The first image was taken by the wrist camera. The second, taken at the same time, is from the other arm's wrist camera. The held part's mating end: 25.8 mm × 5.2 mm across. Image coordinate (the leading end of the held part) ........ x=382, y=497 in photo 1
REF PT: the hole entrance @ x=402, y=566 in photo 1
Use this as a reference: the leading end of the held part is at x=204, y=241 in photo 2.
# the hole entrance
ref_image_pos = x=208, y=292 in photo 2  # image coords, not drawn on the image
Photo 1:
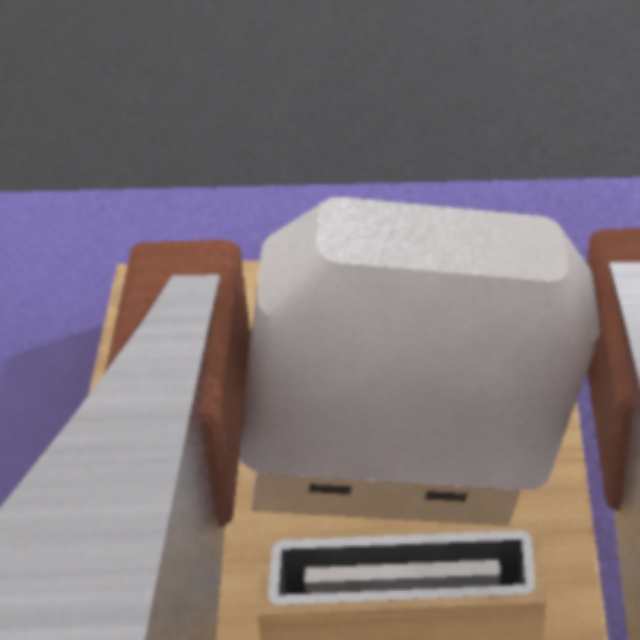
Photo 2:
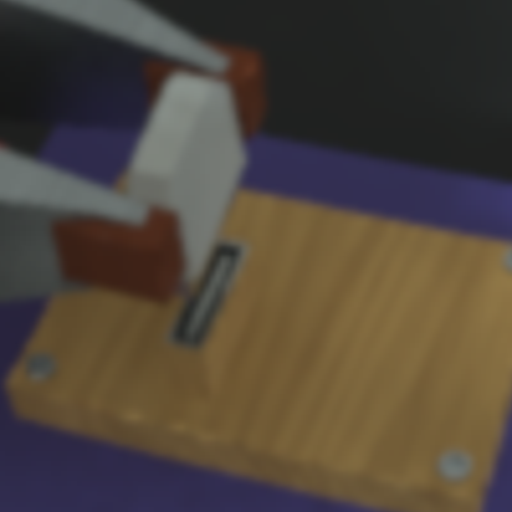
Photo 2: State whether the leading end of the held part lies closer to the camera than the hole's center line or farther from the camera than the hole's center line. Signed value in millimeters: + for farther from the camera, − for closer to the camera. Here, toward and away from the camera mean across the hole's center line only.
1.8

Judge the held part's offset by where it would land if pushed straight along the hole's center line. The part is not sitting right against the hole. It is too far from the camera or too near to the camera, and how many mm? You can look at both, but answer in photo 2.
Too far from the camera, by 1.8 mm.

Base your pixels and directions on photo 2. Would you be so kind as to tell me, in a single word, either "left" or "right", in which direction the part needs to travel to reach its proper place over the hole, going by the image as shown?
left

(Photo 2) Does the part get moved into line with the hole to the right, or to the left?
left

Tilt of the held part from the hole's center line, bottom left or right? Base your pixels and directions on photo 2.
Right

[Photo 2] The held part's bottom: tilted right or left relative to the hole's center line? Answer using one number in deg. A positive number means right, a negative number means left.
4

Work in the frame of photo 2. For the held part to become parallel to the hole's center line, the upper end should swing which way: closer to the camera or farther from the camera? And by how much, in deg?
8 degrees farther

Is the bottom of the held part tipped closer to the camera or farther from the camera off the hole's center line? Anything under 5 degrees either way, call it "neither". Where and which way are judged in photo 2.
Farther

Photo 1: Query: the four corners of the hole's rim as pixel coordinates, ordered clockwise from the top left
x=281, y=548, x=522, y=539, x=526, y=585, x=277, y=596

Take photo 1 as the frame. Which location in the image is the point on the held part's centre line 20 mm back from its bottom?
x=412, y=368

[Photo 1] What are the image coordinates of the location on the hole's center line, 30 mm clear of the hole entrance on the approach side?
x=397, y=385

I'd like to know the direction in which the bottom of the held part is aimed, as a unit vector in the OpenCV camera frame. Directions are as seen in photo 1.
[-0.19, 0.79, 0.58]

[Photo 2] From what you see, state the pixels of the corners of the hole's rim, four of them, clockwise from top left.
x=218, y=242, x=243, y=247, x=198, y=345, x=171, y=339

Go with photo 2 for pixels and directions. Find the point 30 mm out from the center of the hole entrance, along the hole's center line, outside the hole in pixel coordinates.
x=192, y=185

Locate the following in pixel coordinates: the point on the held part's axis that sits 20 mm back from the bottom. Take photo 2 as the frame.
x=187, y=181

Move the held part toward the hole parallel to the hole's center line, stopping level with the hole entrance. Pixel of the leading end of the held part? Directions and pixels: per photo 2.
x=210, y=285

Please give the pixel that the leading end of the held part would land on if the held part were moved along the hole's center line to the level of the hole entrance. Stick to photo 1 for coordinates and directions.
x=384, y=569
